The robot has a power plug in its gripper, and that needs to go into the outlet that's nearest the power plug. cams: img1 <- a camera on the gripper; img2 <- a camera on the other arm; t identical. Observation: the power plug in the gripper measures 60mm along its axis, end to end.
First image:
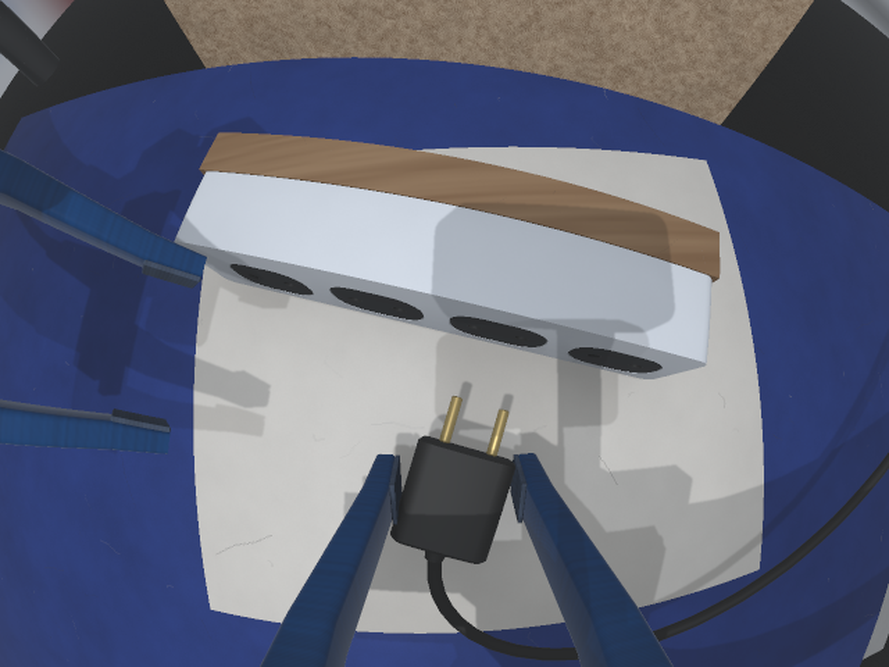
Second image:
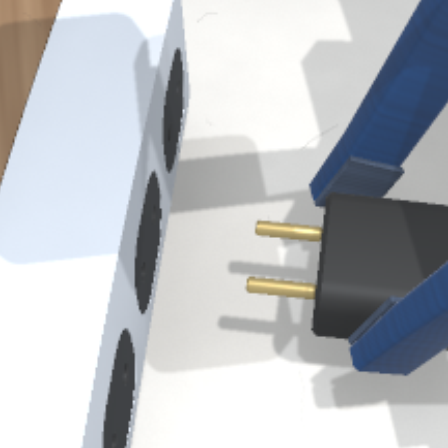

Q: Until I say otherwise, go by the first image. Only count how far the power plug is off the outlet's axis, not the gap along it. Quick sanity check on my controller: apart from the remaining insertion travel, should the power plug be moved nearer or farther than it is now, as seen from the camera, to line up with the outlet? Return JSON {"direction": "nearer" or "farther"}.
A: {"direction": "nearer"}
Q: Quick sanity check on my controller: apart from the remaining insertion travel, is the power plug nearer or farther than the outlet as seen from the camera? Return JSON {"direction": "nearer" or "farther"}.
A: {"direction": "farther"}
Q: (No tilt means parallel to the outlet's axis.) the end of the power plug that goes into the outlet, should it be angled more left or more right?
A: left
